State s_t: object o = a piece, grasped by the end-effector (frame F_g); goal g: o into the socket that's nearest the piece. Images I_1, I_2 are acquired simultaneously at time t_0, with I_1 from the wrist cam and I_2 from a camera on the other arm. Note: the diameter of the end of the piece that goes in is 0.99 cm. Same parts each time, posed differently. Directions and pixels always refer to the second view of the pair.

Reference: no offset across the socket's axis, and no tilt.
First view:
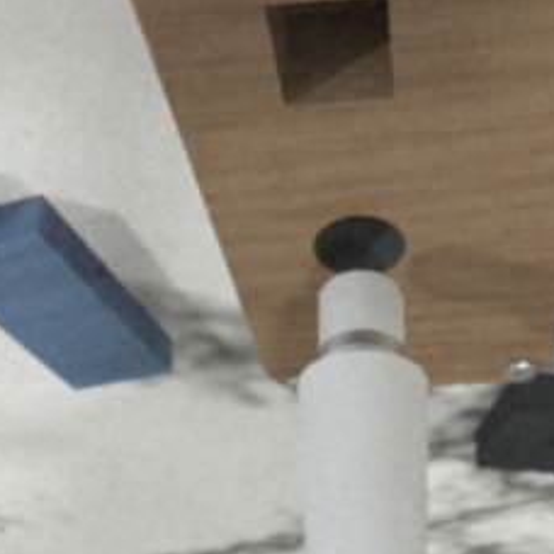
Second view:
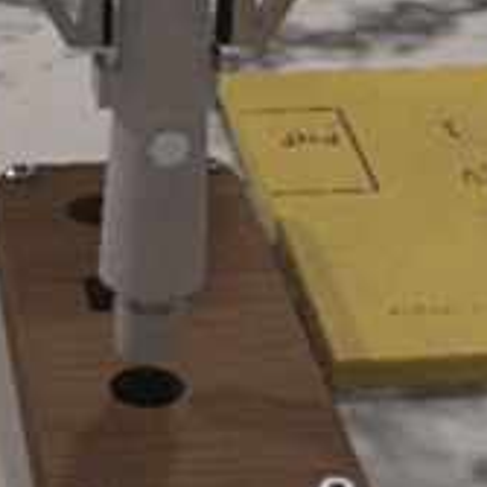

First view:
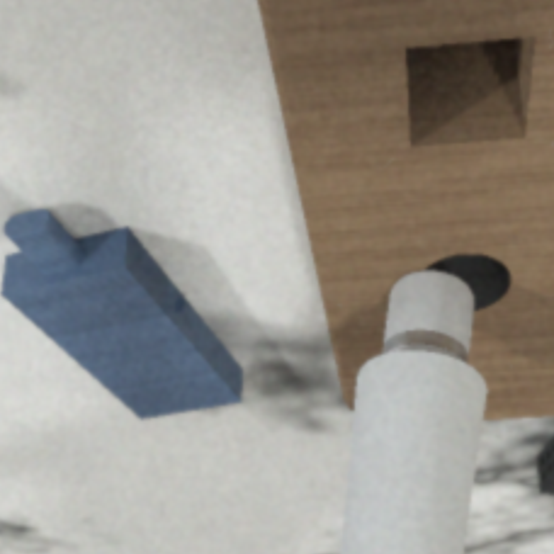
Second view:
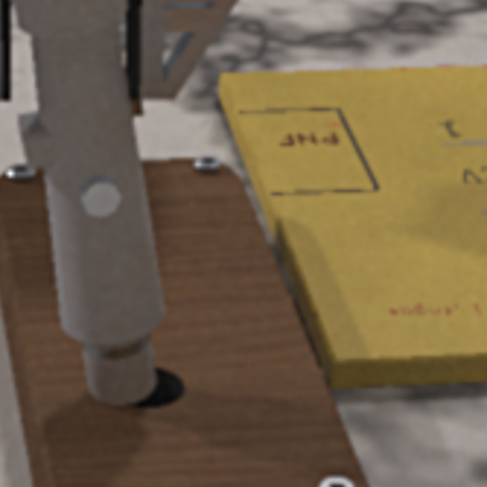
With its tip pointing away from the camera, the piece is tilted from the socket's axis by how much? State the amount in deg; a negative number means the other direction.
1
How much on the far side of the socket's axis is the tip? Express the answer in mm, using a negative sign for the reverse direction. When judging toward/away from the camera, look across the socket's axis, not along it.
-1.3
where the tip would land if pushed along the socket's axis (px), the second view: (122, 391)
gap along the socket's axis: 0.8 mm

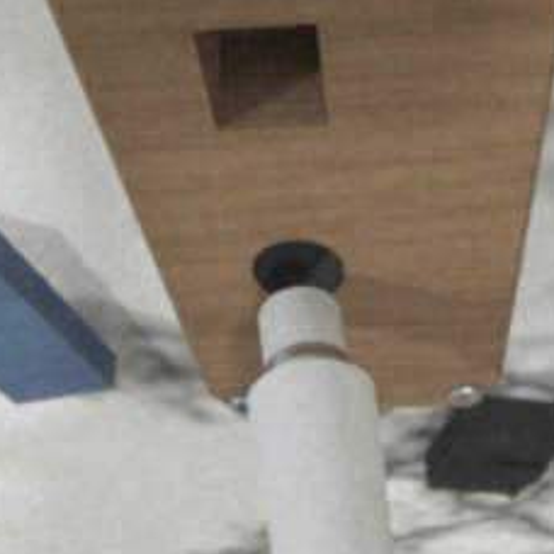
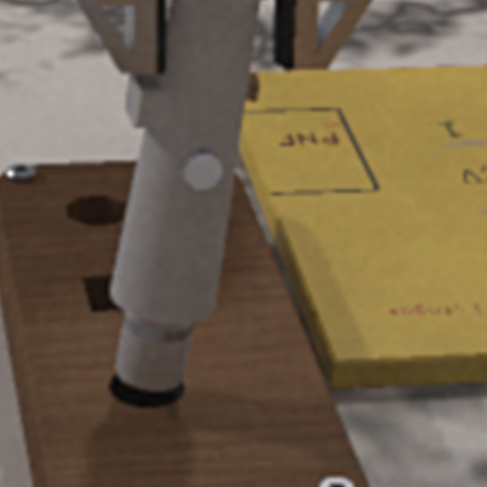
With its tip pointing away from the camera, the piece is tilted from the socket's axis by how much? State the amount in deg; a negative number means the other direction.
-4
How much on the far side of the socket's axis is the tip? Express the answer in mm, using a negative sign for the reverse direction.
-2.6
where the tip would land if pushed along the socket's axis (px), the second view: (148, 397)
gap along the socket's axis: 4.0 mm

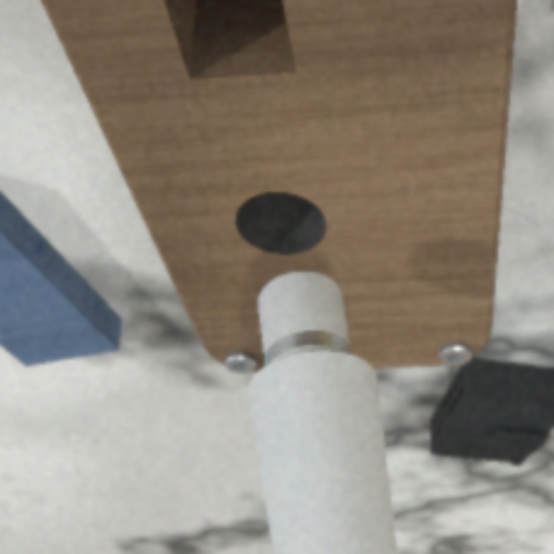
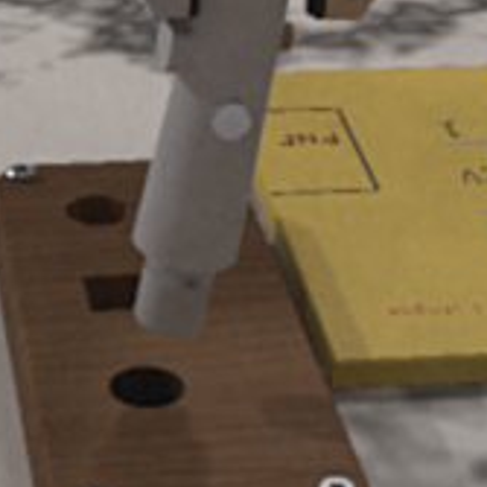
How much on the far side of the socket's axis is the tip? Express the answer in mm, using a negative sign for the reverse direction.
1.1
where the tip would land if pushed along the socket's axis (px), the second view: (164, 383)
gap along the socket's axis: 11.0 mm

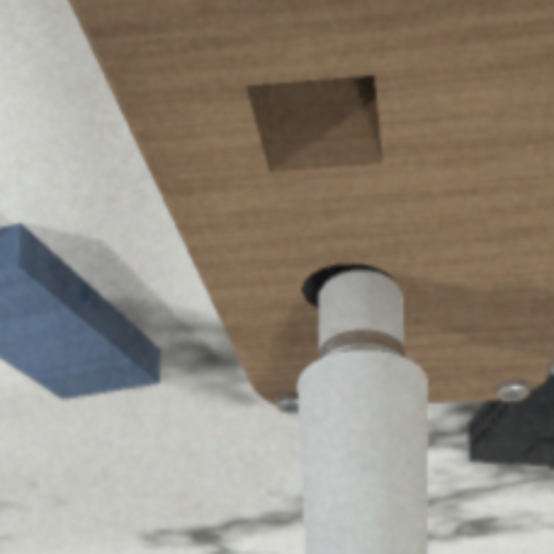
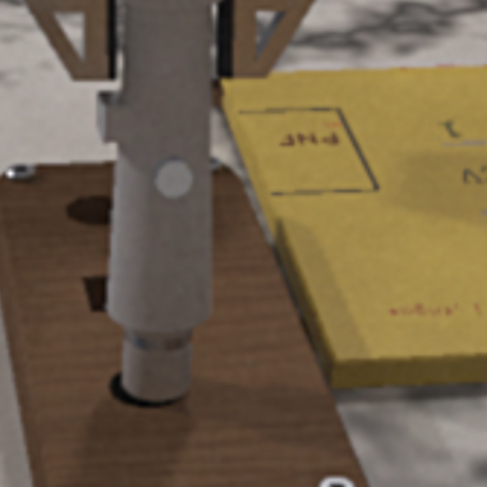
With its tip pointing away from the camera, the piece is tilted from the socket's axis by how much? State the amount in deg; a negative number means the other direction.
-5
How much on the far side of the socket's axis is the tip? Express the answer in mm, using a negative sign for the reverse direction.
-0.3
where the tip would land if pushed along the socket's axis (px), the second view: (156, 388)
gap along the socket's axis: 0.6 mm

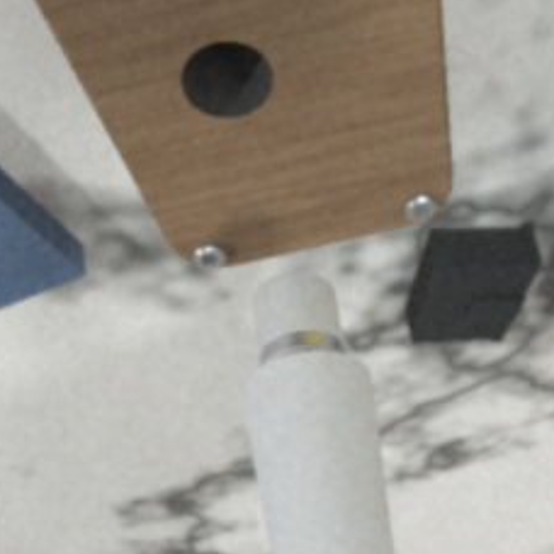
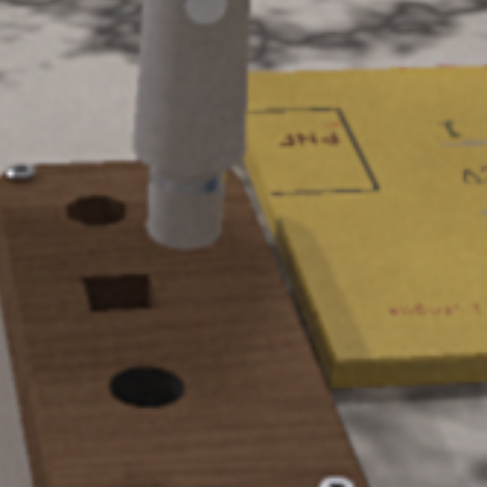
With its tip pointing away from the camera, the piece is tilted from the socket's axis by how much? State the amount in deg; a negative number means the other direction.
0
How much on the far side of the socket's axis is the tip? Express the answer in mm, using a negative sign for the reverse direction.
-4.6
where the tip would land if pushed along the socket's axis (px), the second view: (173, 406)
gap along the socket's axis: 28.2 mm
